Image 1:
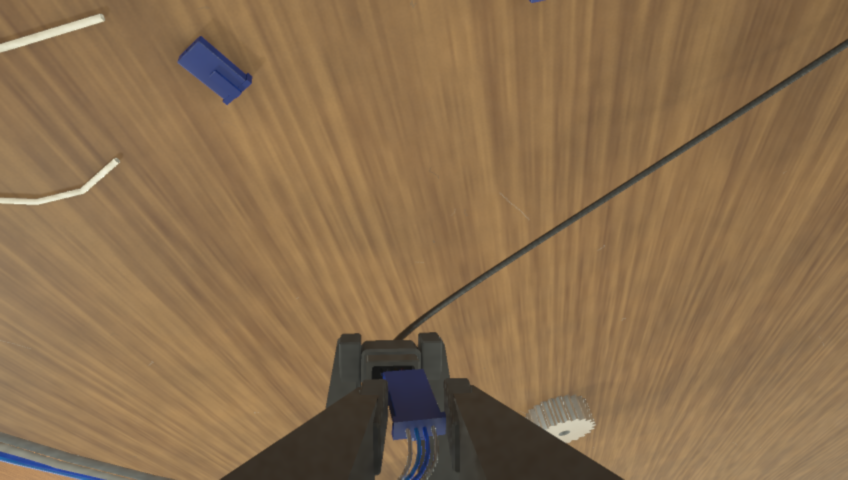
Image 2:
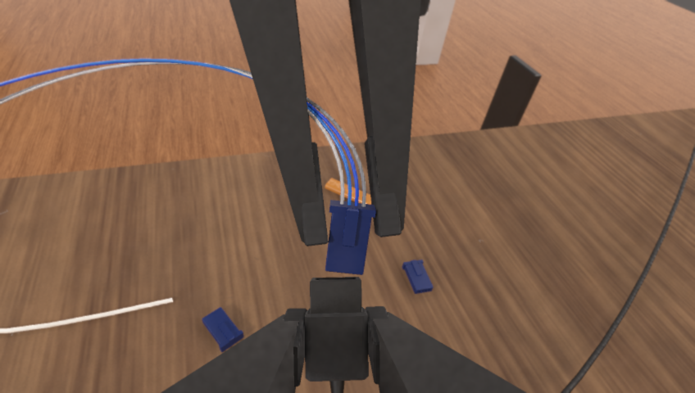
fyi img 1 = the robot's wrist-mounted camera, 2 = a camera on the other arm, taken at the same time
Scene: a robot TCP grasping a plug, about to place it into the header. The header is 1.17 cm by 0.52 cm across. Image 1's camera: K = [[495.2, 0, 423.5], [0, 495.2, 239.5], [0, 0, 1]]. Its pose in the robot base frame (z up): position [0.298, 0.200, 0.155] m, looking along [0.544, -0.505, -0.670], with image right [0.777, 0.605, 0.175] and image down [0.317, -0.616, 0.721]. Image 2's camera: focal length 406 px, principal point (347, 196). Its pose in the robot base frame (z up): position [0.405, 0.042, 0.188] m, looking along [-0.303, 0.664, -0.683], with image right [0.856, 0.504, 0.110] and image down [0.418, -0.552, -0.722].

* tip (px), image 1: (403, 376)
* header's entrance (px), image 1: (393, 375)
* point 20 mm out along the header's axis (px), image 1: (398, 395)
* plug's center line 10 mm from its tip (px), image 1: (411, 400)
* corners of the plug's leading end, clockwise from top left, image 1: (383, 371), (423, 368), (422, 382), (382, 385)
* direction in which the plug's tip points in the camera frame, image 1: [-0.23, -0.35, 0.91]
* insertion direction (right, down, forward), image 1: [-0.12, 0.04, 0.99]
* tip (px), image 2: (344, 269)
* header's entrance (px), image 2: (335, 278)
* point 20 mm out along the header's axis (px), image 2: (334, 209)
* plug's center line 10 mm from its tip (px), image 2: (348, 238)
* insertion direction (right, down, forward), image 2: [0.02, 1.00, -0.09]
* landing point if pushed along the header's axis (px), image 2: (344, 278)
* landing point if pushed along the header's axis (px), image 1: (402, 374)
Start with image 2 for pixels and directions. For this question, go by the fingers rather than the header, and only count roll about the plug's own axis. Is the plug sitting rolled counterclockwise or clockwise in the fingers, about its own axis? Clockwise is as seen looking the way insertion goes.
clockwise
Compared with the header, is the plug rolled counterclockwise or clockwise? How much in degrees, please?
0°
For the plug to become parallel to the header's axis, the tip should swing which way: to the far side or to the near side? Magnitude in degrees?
near side, 23°
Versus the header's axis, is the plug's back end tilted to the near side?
yes
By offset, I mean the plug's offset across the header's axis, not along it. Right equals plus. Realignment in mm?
-2.5 mm
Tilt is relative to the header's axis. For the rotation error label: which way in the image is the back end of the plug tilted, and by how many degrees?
Right, 7°
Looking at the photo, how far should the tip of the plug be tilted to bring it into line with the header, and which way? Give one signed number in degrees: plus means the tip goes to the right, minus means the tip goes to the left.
7°
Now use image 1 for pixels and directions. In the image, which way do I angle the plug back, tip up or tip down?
Tip down
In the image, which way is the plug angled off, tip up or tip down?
Tip up
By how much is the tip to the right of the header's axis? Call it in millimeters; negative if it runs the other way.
2.5
